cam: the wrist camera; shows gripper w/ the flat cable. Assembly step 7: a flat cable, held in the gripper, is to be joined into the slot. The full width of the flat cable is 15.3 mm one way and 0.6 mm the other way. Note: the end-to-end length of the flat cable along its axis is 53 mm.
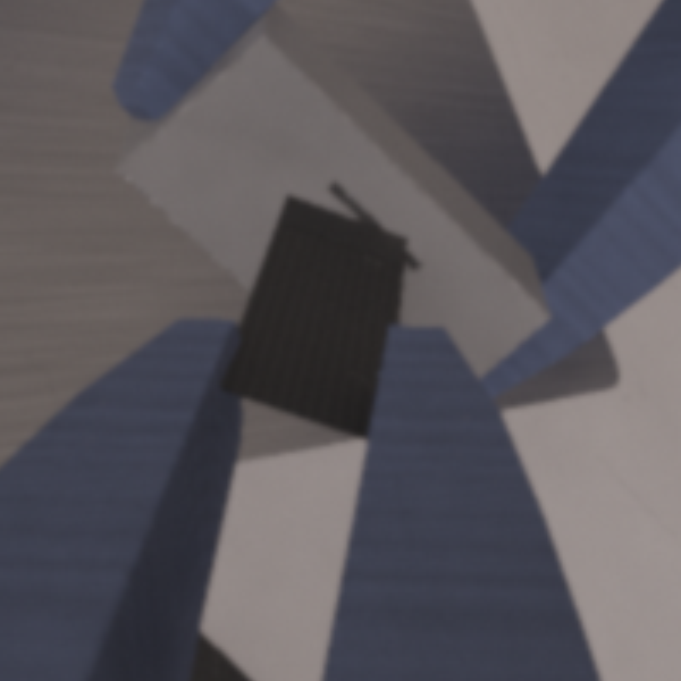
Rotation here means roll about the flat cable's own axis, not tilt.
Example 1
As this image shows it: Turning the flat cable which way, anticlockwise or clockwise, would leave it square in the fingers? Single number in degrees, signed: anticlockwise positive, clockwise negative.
20

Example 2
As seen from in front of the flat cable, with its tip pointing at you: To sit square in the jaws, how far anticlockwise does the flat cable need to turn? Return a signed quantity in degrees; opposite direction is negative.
-20

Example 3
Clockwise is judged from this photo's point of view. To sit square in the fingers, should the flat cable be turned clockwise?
no

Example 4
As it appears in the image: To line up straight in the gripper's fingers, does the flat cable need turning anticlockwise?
yes
